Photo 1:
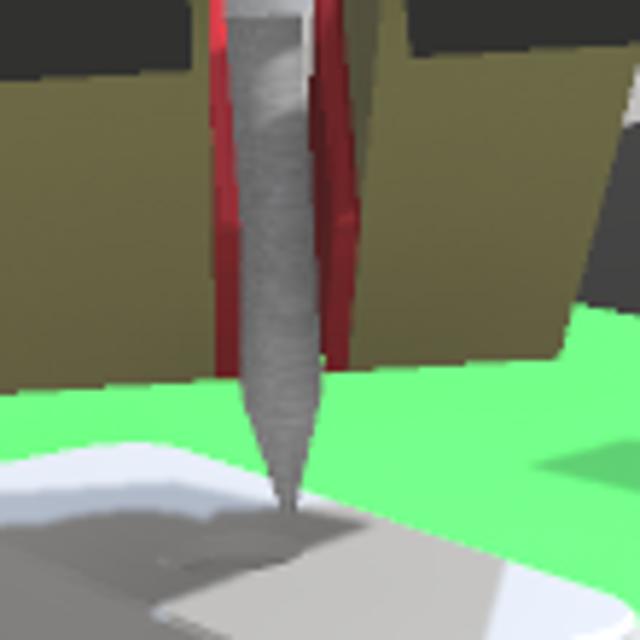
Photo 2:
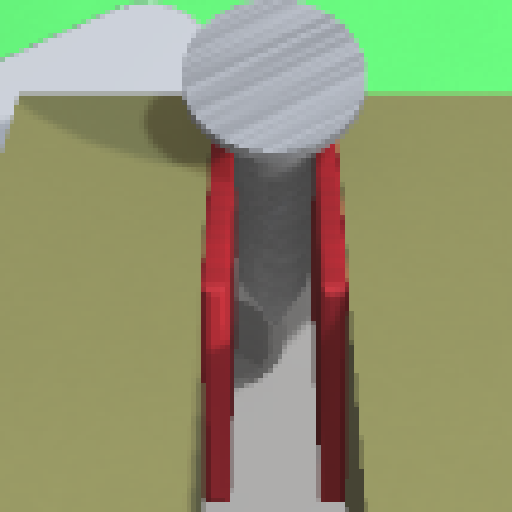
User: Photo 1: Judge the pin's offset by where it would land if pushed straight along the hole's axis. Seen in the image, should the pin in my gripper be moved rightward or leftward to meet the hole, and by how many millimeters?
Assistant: Leftward, 3.8 mm
